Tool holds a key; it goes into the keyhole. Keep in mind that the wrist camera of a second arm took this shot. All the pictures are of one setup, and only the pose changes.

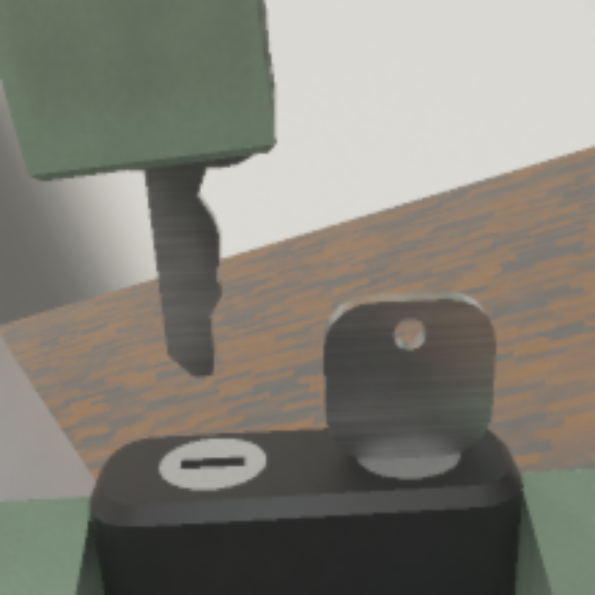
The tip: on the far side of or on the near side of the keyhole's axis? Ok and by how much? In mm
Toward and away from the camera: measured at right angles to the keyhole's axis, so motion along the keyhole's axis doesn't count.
0.1 mm to the far side
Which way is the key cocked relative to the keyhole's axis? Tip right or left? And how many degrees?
0°
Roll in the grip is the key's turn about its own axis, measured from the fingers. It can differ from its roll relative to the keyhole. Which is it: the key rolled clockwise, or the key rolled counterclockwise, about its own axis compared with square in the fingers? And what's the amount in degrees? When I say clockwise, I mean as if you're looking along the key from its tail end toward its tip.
0°

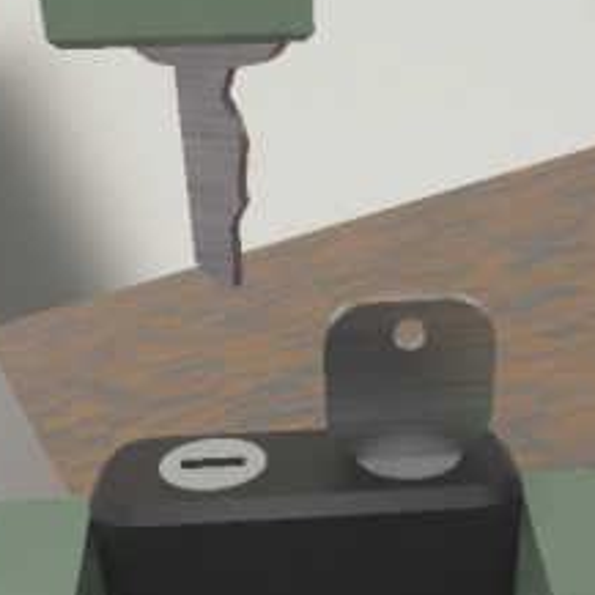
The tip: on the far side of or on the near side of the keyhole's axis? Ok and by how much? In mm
2.7 mm to the far side
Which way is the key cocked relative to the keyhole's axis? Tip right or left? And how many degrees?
0°

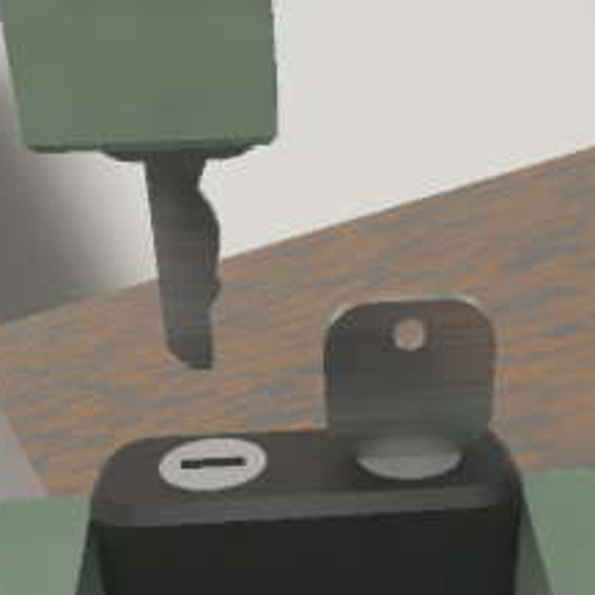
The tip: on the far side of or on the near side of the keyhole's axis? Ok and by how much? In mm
0.0 mm
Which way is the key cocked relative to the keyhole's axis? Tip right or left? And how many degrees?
0°
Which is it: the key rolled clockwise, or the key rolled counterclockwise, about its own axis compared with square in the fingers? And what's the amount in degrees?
0°

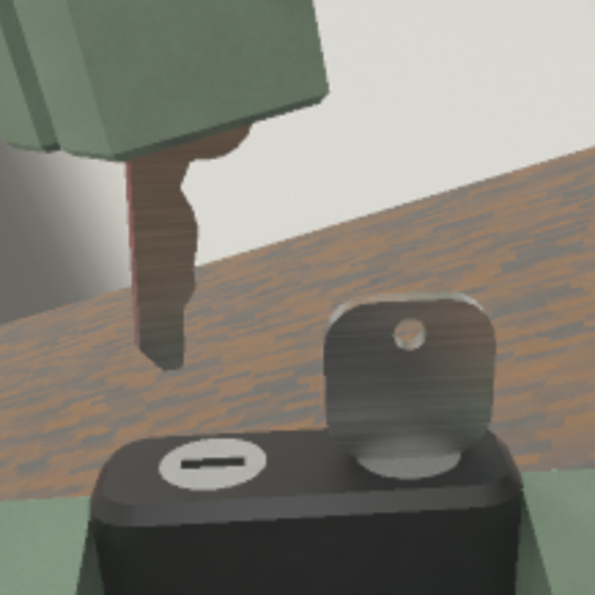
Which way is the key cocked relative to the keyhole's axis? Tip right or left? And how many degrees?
4° left
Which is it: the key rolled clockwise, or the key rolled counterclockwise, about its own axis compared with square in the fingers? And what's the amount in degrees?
7° clockwise
